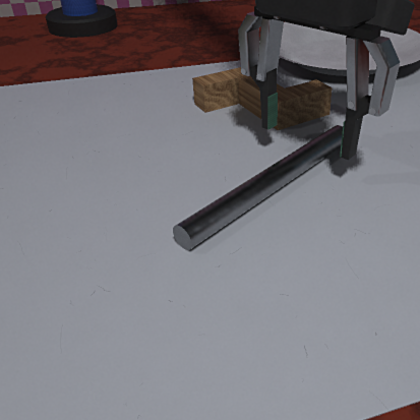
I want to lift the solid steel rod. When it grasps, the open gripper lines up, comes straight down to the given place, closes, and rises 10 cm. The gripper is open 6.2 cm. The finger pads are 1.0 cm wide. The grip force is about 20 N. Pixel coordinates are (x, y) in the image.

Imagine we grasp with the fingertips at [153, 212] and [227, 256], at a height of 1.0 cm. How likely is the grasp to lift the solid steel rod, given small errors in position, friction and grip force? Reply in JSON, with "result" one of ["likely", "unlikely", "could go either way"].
{"result": "could go either way"}
